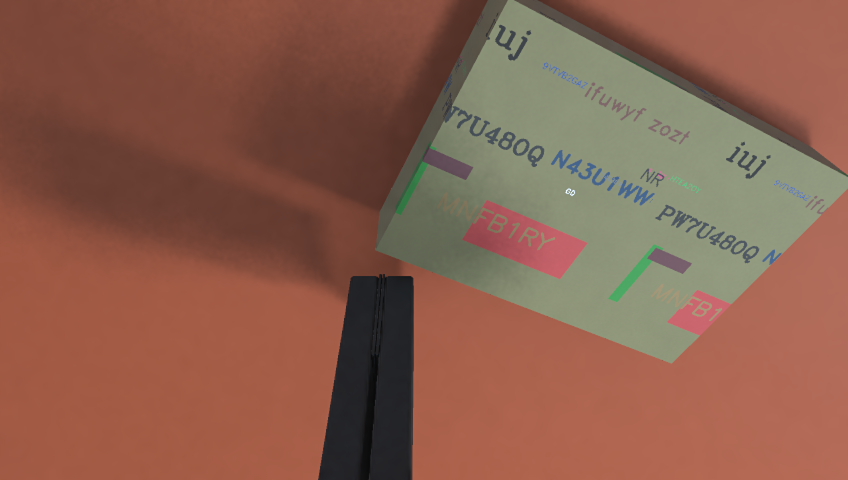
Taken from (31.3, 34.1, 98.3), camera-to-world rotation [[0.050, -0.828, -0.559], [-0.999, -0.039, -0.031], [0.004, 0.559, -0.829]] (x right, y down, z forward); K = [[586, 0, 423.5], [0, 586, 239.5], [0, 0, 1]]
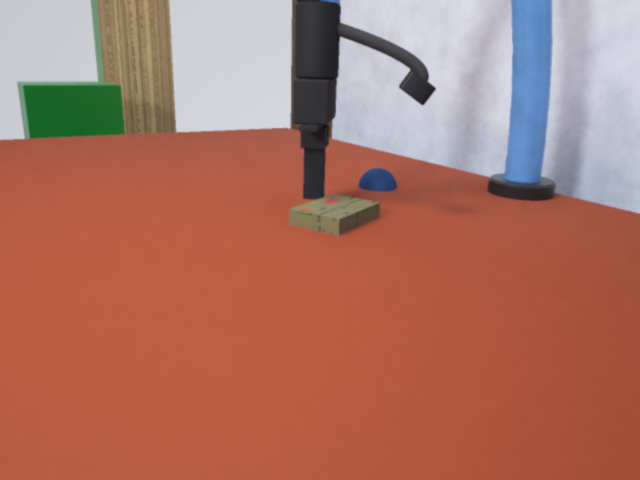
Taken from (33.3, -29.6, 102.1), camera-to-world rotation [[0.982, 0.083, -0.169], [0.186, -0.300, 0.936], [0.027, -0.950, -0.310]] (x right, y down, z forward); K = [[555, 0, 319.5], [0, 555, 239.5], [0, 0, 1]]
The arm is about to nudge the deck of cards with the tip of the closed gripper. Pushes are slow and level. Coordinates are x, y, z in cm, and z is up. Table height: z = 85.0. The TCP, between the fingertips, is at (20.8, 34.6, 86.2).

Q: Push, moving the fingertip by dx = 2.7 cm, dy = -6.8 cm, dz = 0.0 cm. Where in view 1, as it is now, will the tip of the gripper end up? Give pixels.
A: (657, 236)

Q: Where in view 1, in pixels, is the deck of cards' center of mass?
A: (596, 197)

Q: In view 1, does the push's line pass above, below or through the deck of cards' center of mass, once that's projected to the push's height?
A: Below it

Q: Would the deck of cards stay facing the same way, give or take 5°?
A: No.

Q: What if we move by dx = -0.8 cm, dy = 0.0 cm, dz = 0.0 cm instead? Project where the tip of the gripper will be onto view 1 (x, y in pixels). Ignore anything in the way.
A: (383, 331)

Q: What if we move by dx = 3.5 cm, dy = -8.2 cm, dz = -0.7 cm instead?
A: (711, 196)

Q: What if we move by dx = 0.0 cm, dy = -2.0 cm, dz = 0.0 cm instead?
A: (456, 311)

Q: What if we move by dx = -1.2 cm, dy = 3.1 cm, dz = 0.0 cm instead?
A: (273, 337)

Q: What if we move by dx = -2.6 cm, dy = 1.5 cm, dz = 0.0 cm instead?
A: (331, 374)
